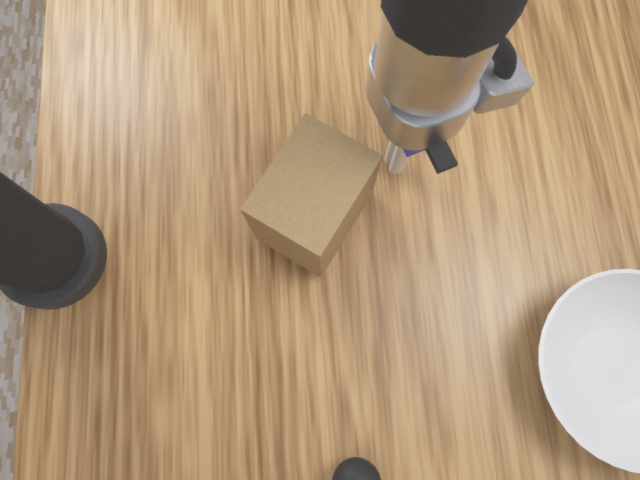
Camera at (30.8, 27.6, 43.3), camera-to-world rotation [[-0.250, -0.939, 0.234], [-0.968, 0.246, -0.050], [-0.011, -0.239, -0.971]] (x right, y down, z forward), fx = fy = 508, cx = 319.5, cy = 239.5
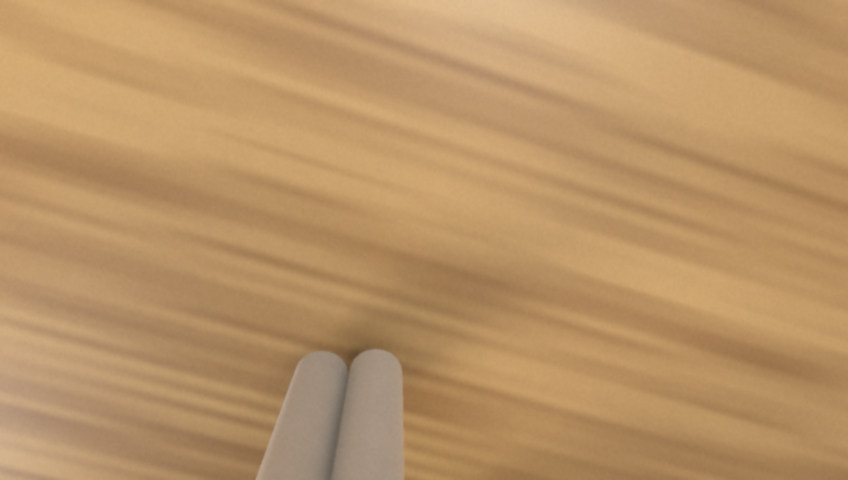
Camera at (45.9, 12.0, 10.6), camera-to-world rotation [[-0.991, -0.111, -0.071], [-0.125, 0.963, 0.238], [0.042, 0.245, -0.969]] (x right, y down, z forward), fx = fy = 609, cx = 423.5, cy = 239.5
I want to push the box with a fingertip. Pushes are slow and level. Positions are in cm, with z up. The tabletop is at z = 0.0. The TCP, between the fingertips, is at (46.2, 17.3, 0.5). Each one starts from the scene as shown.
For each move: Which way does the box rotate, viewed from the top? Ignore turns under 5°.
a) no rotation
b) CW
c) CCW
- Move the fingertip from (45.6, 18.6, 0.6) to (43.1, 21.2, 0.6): b
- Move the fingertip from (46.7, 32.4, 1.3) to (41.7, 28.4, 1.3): c
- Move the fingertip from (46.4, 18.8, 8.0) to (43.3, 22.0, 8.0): b
